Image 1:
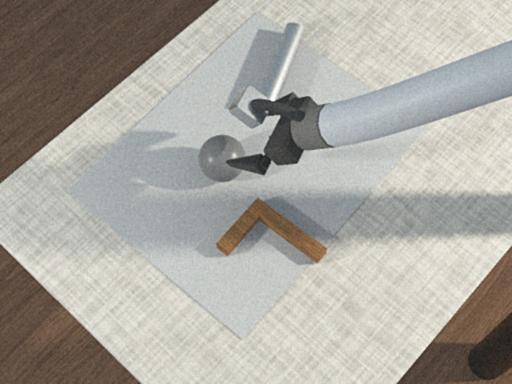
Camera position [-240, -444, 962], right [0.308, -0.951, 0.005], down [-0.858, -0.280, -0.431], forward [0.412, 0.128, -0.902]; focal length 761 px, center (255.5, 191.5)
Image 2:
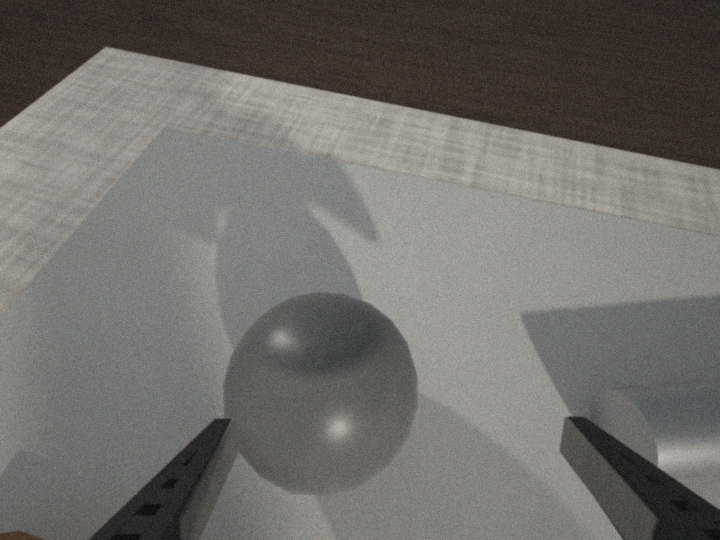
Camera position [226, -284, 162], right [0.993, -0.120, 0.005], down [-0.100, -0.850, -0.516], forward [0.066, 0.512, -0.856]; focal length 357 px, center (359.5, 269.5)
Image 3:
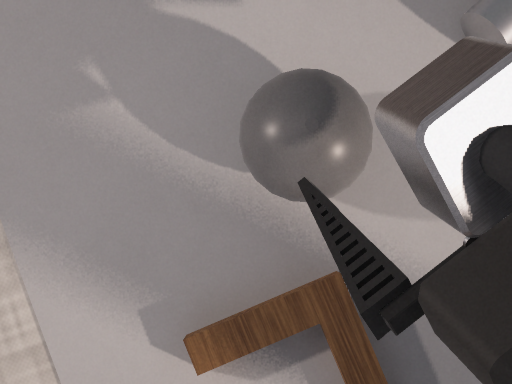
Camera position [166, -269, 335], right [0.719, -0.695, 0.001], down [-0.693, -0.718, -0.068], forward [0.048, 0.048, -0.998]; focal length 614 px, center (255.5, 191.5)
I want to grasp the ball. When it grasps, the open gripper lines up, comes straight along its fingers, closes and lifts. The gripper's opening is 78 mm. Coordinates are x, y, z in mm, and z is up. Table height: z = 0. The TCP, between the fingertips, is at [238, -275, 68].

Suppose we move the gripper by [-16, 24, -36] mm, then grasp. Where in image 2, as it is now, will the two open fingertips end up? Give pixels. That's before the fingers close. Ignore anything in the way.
[224, 380] and [443, 379]

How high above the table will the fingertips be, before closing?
32 mm

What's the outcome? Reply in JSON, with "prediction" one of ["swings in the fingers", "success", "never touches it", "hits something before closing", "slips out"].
{"prediction": "success"}
